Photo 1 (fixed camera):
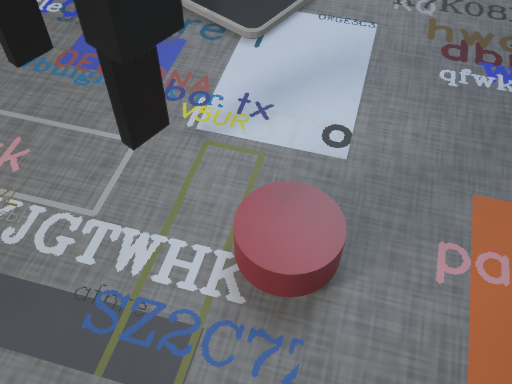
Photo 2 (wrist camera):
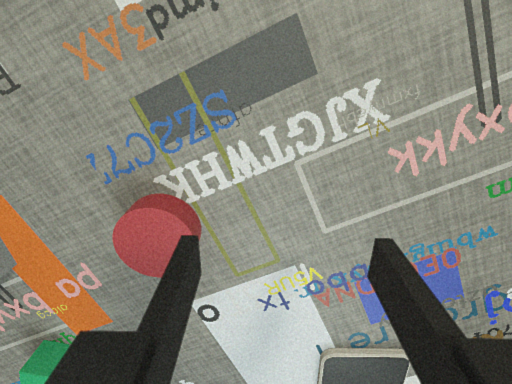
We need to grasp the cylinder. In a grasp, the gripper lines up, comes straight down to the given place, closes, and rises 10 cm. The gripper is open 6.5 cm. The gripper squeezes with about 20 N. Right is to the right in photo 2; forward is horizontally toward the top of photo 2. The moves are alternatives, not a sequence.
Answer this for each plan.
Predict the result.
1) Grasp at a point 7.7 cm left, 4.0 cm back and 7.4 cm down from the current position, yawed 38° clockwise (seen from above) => It's held firmly, and lifts cleanly.
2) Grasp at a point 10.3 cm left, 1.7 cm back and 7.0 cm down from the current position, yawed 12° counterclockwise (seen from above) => A finger hits the cylinder on the way in.
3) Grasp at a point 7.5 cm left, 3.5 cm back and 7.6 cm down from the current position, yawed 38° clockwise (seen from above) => It's held firmly, and lifts cleanly.
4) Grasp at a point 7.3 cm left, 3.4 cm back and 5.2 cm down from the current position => The fingers miss it, and close on air.
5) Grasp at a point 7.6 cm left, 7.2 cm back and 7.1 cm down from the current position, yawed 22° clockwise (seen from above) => A finger catches its edge, and pushes it aside.
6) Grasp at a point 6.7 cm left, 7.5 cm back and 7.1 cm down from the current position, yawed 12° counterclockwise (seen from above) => The fingers miss it, and close on air.
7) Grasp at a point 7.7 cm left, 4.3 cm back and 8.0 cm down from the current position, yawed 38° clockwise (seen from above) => It's held firmly, and lifts cleanly.
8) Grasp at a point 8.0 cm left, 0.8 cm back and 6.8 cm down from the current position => It slips out as the fingers close.
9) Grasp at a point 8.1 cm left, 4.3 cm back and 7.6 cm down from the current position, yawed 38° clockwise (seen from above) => It's held firmly, and lifts cleanly.
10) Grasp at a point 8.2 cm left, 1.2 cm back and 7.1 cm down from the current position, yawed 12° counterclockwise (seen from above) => It slips out as the fingers close.
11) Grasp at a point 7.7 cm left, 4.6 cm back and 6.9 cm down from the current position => It's held firmly, and lifts cleanly.
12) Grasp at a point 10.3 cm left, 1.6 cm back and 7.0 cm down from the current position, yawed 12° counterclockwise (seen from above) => A finger hits the cylinder on the way in.
